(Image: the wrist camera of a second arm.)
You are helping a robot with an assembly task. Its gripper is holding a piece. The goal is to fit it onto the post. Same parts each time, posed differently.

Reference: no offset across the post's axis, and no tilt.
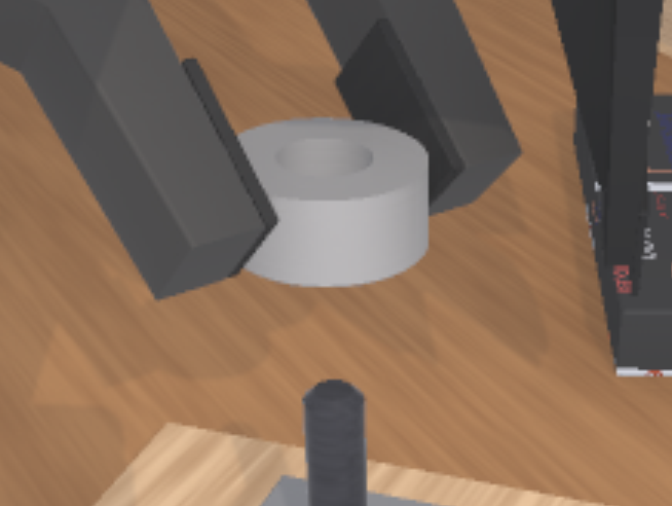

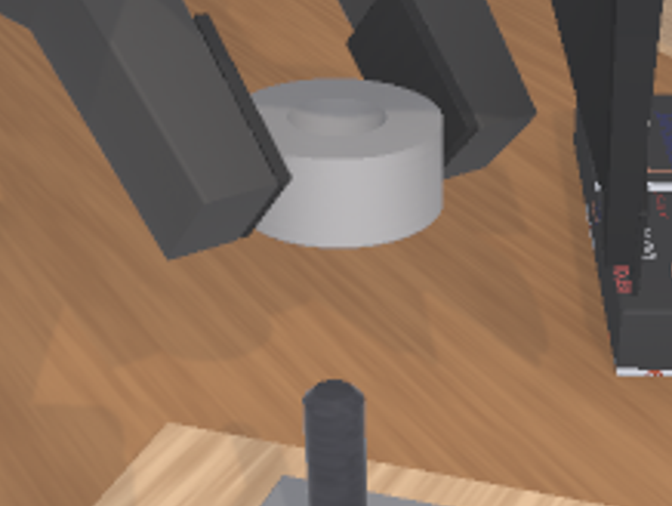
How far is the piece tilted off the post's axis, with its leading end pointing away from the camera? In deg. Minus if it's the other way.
0
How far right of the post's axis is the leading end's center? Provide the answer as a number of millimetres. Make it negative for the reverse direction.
2

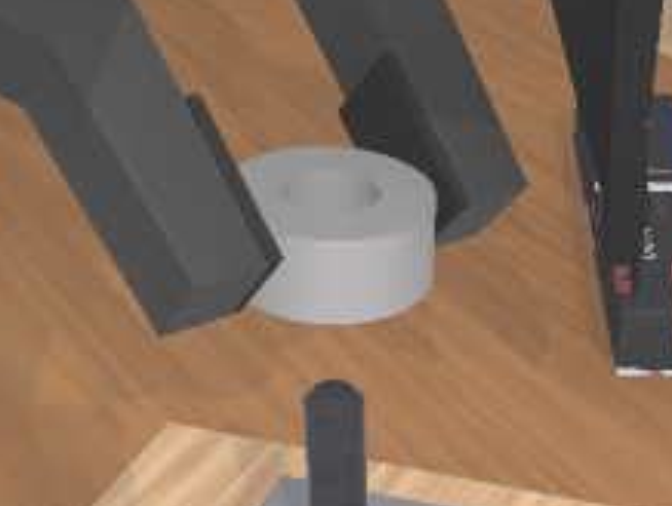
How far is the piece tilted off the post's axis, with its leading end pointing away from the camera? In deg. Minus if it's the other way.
2
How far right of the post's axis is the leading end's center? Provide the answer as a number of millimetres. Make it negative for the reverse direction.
0

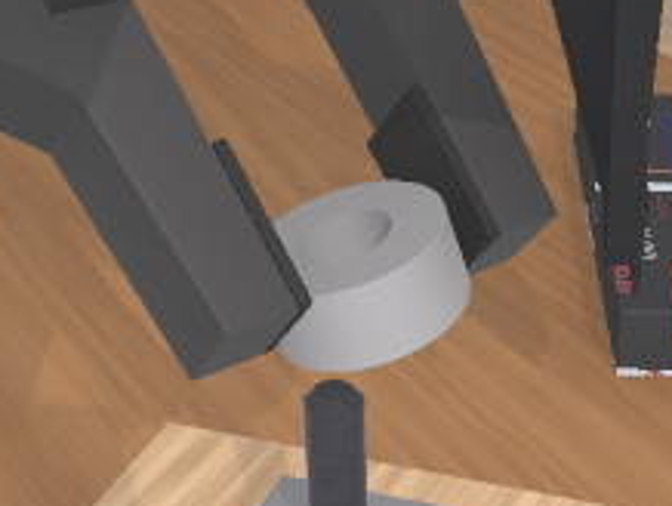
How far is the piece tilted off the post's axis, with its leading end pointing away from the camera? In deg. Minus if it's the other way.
3
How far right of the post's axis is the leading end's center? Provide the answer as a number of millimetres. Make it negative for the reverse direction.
5

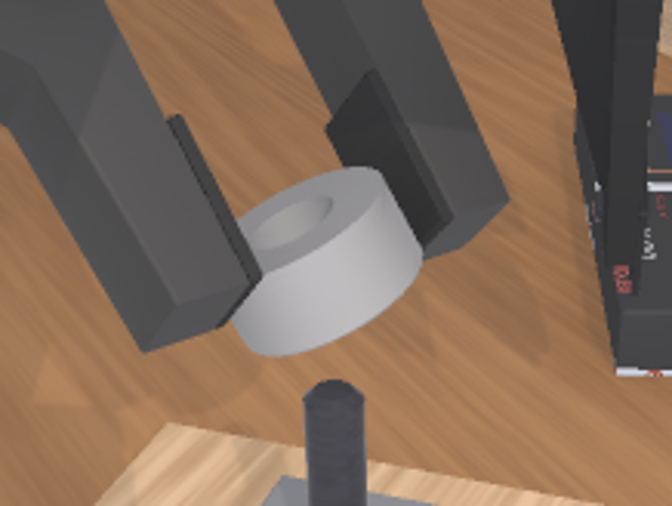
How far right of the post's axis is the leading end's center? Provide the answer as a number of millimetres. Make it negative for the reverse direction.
1

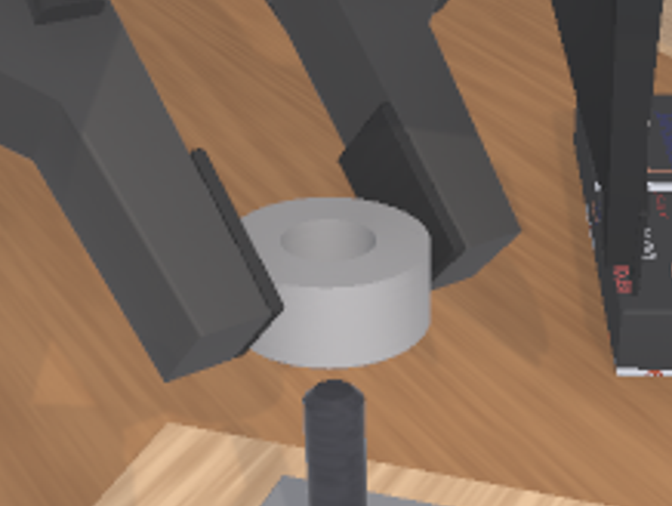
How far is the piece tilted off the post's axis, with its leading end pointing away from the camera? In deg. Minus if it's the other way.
0
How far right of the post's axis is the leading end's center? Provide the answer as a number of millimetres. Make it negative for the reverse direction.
0

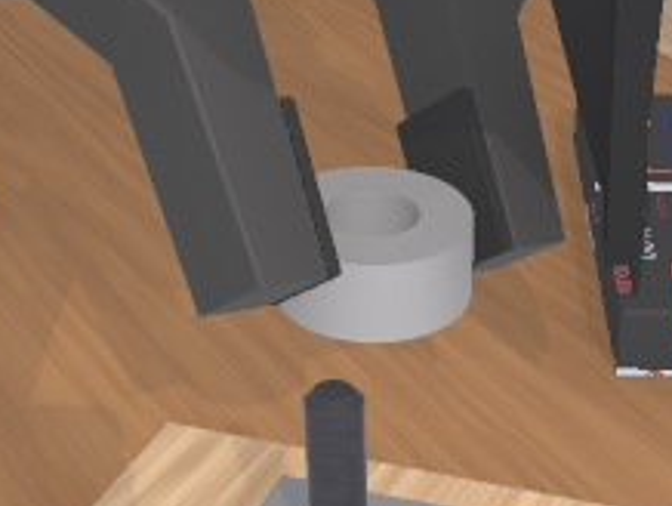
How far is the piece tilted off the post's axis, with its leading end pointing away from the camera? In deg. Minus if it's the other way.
4
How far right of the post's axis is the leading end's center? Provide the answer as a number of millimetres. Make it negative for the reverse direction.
5

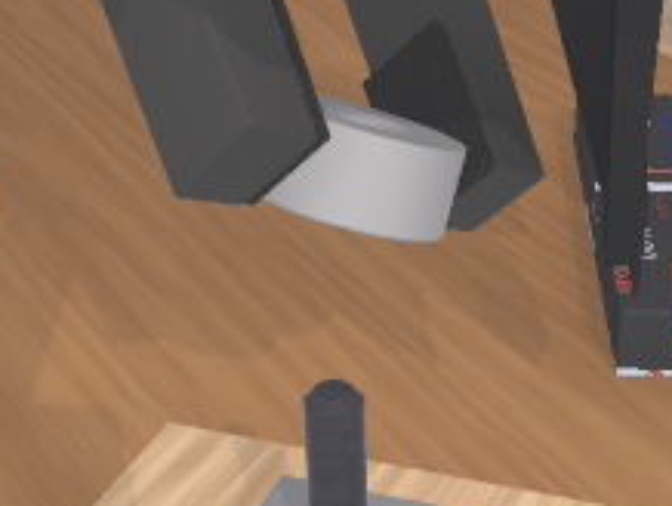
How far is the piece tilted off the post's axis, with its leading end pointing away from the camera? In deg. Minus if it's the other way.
-14
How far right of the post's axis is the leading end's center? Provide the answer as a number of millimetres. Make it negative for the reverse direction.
2
